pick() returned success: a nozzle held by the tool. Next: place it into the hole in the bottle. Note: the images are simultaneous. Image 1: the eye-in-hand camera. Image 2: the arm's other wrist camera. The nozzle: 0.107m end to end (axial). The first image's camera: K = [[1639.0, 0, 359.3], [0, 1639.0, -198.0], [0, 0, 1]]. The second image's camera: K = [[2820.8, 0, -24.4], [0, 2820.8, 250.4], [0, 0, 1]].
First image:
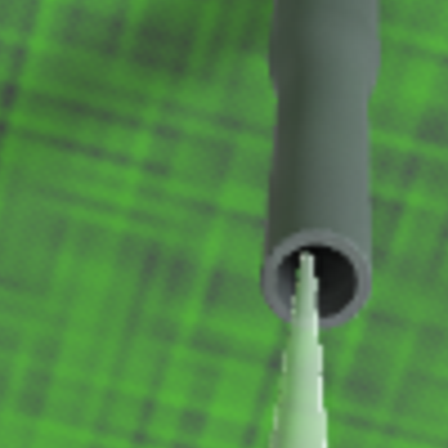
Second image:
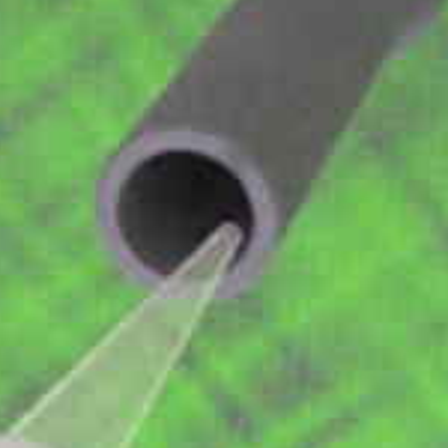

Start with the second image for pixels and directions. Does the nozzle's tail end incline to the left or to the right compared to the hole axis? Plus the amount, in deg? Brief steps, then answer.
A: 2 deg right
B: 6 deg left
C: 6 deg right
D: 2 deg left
Tip at (231, 233)
30 mm back along its center line: (122, 375)
If it were straight, that would be at (135, 385)
The difference has a component of 13.3 px to the left
At about 14.06 px/mm, that's 13.3 / 14.06 = 0.9 mm
Its tail end leans asin(0.9 / 30) = 2° that way, so its tip points to the right
So: D
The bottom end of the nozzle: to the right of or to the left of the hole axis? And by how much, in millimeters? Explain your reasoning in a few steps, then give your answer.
Tip at (231, 233), hole at (185, 216)
Gap along the axis ≈ 0.2 mm
Pushed straight in, it lands at (231, 232)
Its miss has a component of 47.3 px to the right
Scale that way ≈ 12.43 px/mm
Offset = 47.3 / 12.43 = 3.8 mm
So: Right, 3.8 mm
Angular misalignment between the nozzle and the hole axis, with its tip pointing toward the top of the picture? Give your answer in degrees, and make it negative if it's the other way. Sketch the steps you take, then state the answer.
Tip at (231, 233)
30 mm back along its center line: (122, 375)
If it were straight, that would be at (135, 385)
The difference has a component of 8.6 px toward the top of the picture
At about 13.09 px/mm, that's 8.6 / 13.09 = 0.7 mm
Its tail end leans asin(0.7 / 30) = 1° that way, so its tip points toward the bottom of the picture
So: -1
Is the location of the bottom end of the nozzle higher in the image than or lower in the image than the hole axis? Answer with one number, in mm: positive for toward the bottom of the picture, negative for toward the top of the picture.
0.9
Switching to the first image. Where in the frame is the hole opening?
(316, 281)
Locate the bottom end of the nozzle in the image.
(307, 257)
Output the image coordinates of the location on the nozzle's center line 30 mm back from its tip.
(300, 403)
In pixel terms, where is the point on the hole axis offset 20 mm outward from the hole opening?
(313, 370)
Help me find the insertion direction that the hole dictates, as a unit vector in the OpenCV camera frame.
[-0.01, -0.26, 0.97]
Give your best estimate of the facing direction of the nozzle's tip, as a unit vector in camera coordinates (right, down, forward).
[0.00, -0.30, 0.95]
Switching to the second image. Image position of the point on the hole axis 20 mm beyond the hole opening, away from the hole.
(120, 311)
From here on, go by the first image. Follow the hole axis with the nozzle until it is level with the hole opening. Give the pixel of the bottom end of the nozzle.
(307, 257)
